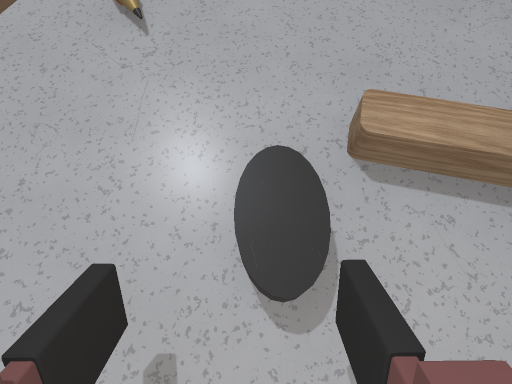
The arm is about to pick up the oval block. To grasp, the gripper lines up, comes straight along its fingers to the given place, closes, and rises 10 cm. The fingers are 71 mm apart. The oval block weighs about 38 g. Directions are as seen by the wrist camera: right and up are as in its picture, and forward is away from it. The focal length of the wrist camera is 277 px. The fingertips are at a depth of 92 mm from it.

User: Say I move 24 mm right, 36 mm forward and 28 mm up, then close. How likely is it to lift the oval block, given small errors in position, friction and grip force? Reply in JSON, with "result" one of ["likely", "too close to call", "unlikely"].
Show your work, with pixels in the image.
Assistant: Open fingertips: (212, 205) and (366, 202)
Their height above the table: 12 mm
Way in: clear.
The fingers overlap it by 21 mm from their tips.
Width at the pads: 40 mm
Once gripped, the pads press on it head-on.
Weight: about 38 g
Center of mass: (280, 219)
The pads can hold that.
Answer: {"result": "likely"}
